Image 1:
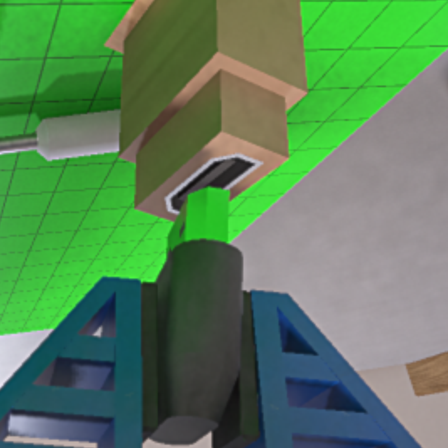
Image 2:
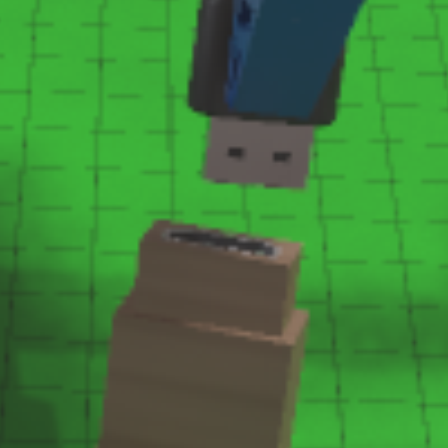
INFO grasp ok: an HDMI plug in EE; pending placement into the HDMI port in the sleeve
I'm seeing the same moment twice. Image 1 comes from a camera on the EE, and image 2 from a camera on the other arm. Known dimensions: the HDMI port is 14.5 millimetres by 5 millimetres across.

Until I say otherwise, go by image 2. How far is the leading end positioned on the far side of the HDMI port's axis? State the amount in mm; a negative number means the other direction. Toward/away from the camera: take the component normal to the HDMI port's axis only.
3.4
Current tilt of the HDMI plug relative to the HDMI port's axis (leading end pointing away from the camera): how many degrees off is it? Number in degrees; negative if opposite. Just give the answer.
-4
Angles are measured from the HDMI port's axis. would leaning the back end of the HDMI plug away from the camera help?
no
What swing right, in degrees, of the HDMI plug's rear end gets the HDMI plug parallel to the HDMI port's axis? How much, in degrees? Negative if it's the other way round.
0
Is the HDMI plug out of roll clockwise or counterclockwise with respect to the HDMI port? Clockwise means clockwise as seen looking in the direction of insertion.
counterclockwise
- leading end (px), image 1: (194, 217)
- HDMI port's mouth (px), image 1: (205, 185)
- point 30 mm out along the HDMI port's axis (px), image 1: (208, 389)
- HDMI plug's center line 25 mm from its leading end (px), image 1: (183, 397)
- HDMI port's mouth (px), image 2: (222, 241)
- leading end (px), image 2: (251, 182)
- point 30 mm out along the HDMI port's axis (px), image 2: (250, 19)
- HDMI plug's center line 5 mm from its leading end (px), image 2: (256, 145)
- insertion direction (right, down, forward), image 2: [-0.10, 0.91, 0.39]
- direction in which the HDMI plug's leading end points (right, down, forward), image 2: [-0.12, 0.94, 0.33]
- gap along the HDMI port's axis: 7.6 mm
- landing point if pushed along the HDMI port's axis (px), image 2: (244, 237)
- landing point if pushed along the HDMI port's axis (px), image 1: (193, 169)
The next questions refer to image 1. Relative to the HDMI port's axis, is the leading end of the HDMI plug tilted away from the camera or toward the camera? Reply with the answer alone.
away
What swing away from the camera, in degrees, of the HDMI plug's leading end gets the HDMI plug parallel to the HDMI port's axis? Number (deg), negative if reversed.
-2
